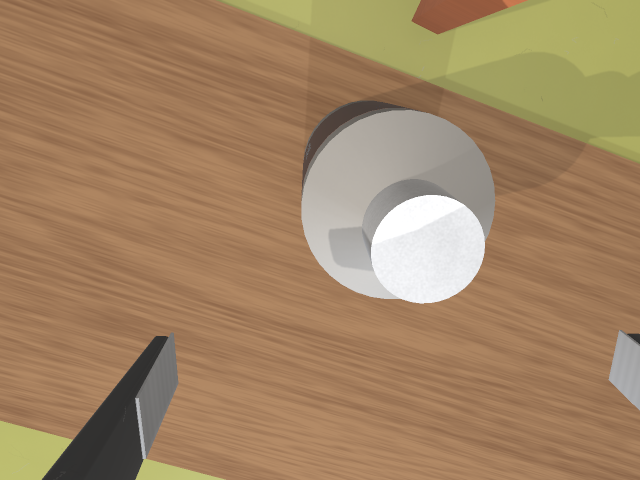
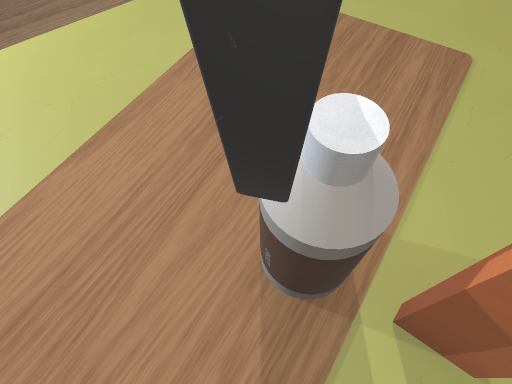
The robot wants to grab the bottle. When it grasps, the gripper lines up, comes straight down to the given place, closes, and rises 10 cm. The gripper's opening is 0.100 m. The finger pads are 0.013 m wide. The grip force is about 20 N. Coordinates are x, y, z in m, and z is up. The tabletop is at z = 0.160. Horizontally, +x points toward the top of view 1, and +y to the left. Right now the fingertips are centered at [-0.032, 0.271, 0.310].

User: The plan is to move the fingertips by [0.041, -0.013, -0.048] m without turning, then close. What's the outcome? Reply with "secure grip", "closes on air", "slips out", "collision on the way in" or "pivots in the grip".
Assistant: slips out

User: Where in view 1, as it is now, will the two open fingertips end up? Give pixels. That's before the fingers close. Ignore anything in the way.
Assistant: [248, 148] and [583, 150]

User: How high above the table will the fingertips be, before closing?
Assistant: 0.102 m

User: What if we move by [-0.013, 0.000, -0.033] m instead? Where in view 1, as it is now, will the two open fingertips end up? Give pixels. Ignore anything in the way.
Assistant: [208, 336] and [540, 334]
